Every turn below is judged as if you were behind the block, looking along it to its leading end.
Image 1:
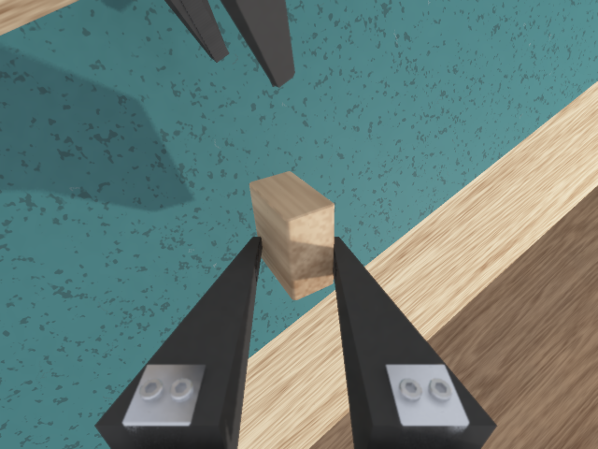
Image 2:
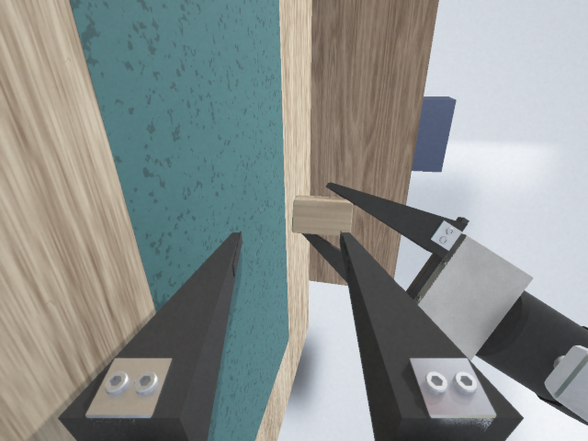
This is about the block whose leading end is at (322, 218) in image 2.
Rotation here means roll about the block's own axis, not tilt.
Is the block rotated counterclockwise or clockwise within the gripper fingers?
Clockwise
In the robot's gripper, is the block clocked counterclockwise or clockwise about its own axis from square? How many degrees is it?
Clockwise, 29 degrees
